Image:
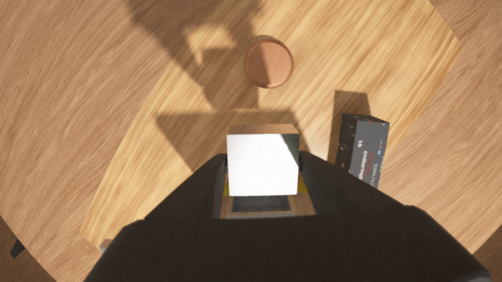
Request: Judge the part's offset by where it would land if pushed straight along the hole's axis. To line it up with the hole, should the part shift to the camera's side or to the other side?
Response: the other side

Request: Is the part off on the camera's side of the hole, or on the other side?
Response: the camera's side

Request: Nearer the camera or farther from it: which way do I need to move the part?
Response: Farther from it.

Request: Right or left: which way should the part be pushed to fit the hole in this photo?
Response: It should be pushed to the left.

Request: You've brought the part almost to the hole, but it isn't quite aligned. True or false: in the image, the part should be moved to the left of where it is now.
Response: True

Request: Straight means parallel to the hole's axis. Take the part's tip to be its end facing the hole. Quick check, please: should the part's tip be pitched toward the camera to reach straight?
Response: Yes

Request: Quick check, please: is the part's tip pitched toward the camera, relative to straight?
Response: No
